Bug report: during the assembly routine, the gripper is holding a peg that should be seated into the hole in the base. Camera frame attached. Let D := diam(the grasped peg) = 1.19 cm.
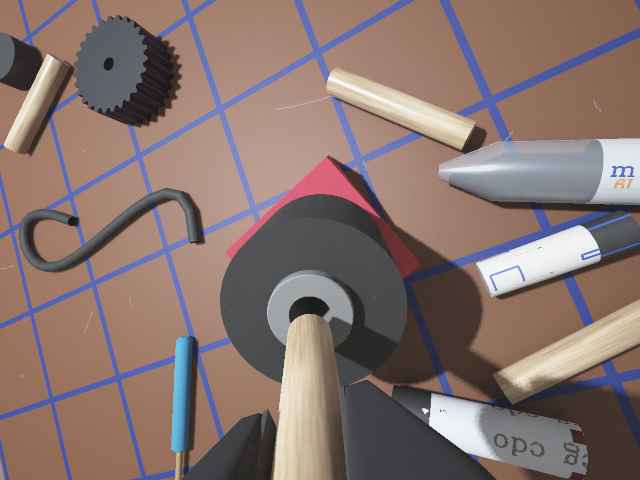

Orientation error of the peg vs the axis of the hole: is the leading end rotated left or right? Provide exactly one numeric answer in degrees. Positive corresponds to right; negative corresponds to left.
-5
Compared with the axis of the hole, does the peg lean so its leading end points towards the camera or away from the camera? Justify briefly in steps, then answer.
Leading end at [309, 334]
30 mm back along its center line: [311, 405]
If it were straight, that would be at [295, 415]
The difference has a component of 12.7 px towards the camera
At about 4.37 px/mm, that's 12.7 / 4.37 = 2.9 mm
Its tail end leans asin(2.9 / 30) = 6° that way, so its leading end points away from the camera
Final answer: Away
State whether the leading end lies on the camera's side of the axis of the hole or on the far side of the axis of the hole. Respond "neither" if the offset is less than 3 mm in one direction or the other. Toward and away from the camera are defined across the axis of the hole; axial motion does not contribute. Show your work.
Leading end at [309, 334], hole at [310, 316]
Gap along the axis ≈ 6.3 mm
Pushed straight in, it lands at [311, 323]
Its miss has a component of 6.8 px away from the camera
Scale that way ≈ 3.12 px/mm
Offset = 6.8 / 3.12 = 2.2 mm
Final answer: neither
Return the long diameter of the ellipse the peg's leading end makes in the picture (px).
44 px
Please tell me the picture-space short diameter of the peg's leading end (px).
40 px
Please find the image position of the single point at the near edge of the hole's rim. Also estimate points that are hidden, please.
[313, 296]
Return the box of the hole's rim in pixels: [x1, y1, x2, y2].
[288, 296, 331, 335]
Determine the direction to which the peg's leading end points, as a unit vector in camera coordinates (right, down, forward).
[-0.03, -0.19, 0.98]
